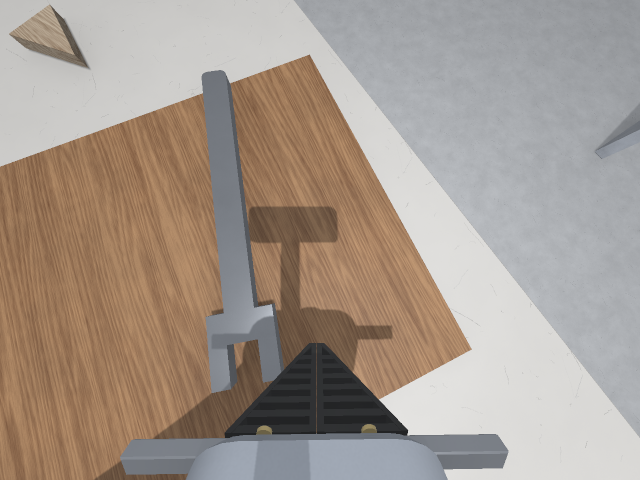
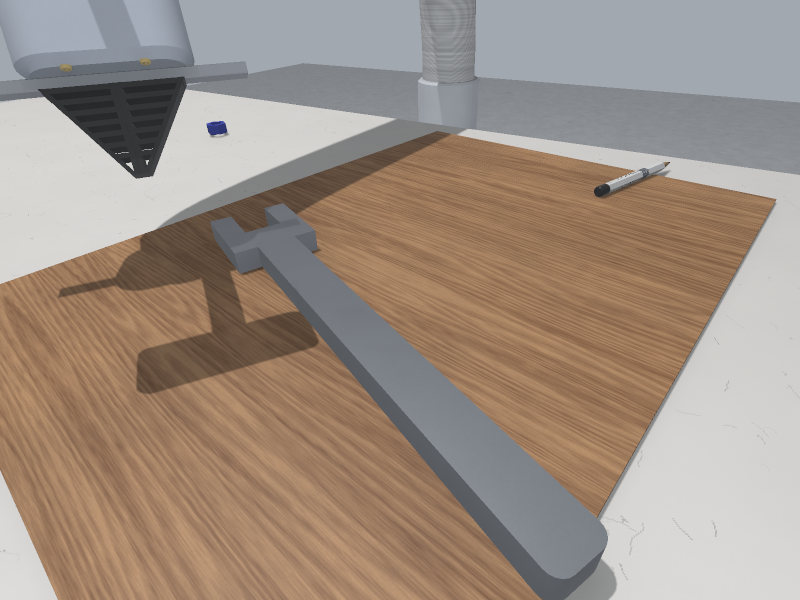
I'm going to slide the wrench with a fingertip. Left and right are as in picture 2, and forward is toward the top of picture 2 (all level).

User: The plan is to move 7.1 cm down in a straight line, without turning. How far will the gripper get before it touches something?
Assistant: About 5.6 cm
